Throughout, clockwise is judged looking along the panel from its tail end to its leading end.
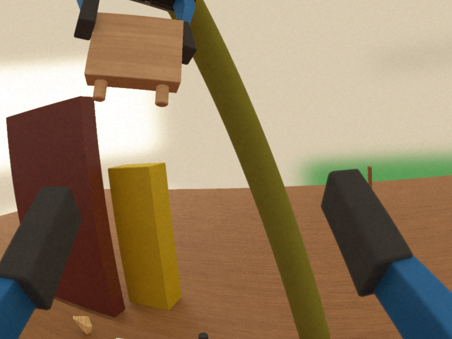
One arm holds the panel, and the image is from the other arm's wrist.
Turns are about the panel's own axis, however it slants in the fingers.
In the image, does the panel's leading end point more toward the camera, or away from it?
Toward

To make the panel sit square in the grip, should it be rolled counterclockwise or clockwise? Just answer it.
Counterclockwise

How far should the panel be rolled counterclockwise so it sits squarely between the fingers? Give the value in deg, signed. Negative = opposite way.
16
